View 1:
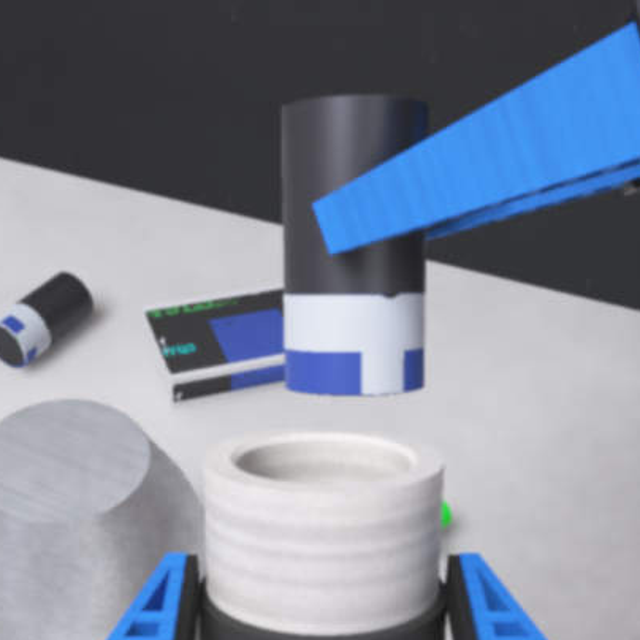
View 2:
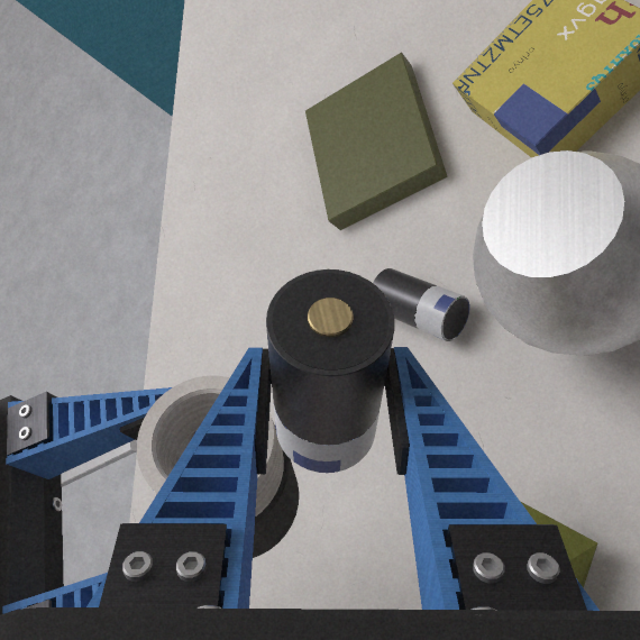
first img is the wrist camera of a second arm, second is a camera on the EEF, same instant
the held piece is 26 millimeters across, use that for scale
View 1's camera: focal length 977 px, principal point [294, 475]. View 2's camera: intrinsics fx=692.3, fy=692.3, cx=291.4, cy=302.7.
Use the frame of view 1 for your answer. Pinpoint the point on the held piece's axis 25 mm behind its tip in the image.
[354, 251]
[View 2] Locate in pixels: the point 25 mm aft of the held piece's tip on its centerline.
[327, 379]
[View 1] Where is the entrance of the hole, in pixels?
[323, 456]
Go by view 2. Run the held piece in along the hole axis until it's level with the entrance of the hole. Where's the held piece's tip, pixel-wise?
[326, 431]
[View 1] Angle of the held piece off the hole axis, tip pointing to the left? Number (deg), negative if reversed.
-0.9
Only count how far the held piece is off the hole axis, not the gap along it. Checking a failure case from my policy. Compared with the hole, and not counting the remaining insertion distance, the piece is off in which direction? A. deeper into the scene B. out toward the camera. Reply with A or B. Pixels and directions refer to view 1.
A
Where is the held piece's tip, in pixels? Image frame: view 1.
[354, 388]
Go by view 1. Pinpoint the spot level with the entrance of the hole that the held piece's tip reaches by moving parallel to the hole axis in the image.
[354, 409]
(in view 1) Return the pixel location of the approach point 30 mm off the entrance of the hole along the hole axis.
[325, 261]
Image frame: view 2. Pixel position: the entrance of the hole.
[204, 437]
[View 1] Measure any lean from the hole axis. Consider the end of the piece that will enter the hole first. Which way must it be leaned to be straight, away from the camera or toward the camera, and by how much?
Away from the camera, 5.3°
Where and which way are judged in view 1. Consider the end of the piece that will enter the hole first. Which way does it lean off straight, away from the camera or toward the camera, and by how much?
Toward the camera, 5.3°
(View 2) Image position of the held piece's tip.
[325, 425]
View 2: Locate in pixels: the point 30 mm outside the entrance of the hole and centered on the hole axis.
[177, 388]
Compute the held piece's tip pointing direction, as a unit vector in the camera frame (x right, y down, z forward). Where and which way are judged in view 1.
[0.01, 0.98, 0.20]
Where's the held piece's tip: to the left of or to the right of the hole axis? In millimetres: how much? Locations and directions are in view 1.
5.1 mm right
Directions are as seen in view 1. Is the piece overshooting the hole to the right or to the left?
right
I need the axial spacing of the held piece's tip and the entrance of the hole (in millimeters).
4.1
